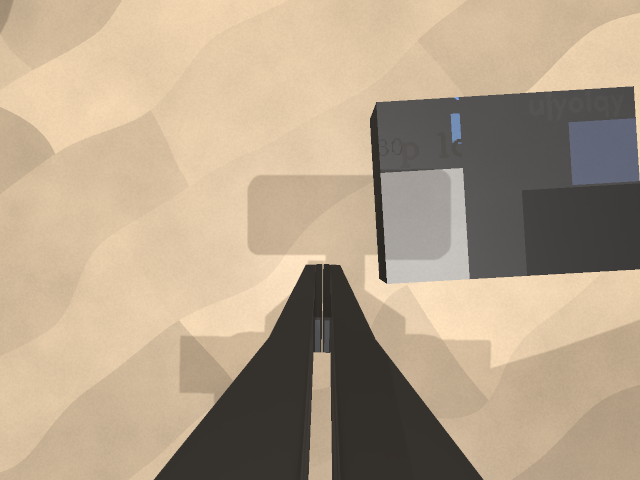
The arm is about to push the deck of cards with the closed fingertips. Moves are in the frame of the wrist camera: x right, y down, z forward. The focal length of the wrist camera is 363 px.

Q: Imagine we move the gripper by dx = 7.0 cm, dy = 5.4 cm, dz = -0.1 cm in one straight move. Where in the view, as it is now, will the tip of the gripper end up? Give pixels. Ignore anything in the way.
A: [518, 430]

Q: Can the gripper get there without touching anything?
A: Yes.

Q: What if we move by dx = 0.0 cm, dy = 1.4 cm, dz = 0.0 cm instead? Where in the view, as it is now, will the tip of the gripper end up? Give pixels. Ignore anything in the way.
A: [322, 317]

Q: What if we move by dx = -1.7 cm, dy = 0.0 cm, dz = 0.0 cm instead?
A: [276, 277]
